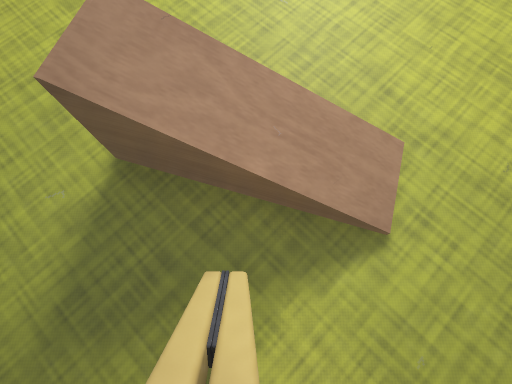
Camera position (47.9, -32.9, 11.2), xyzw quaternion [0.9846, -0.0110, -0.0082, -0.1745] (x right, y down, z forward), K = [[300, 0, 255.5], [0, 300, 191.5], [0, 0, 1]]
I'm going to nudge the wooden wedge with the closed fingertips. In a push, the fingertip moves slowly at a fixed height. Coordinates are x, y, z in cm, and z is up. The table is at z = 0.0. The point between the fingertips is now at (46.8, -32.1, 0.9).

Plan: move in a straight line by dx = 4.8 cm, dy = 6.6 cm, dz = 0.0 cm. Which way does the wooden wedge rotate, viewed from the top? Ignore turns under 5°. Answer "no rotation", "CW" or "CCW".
CCW

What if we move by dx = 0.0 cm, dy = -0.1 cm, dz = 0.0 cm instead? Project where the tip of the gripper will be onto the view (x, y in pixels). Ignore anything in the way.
(226, 283)

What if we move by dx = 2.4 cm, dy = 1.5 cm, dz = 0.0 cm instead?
(296, 234)

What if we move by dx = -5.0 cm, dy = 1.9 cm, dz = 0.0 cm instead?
(86, 225)
